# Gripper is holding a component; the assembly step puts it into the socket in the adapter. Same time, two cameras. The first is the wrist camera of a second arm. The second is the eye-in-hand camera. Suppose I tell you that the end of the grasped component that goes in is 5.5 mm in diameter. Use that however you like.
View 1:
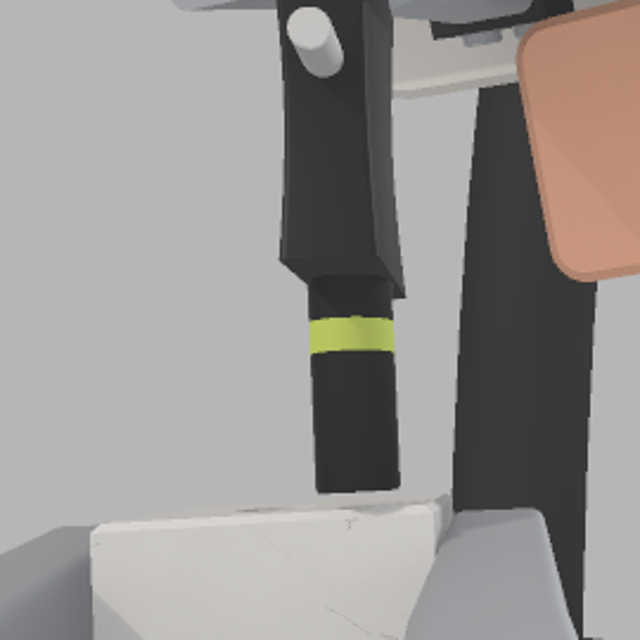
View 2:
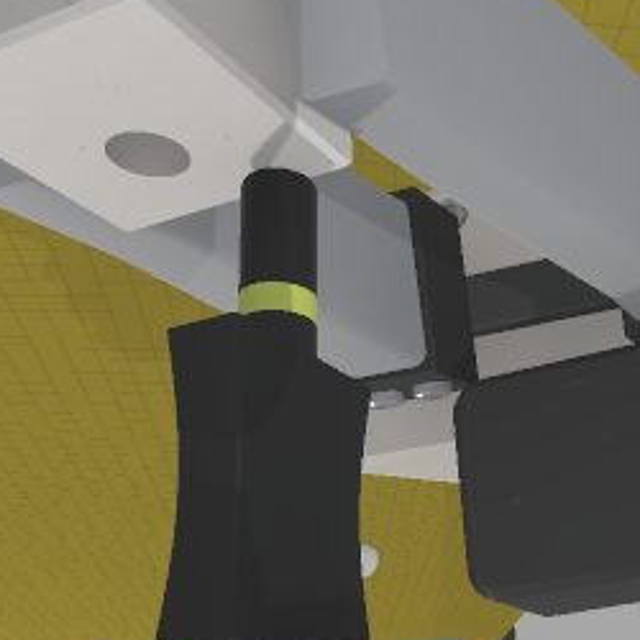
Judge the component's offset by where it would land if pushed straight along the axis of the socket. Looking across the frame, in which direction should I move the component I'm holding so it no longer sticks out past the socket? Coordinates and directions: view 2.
To the left.
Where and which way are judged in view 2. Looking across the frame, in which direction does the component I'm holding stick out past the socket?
To the right.
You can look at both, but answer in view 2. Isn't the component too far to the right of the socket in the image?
Yes
